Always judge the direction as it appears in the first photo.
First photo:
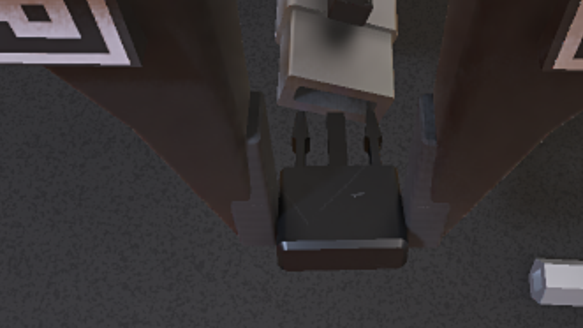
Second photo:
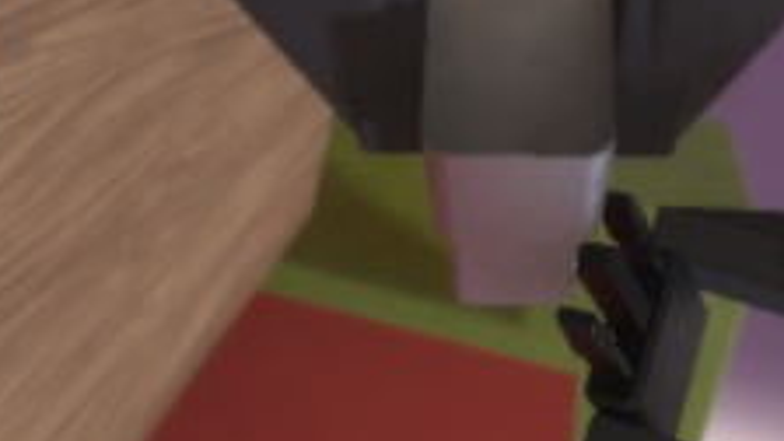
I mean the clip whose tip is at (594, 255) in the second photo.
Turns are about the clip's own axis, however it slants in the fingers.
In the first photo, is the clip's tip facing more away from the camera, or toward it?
Away
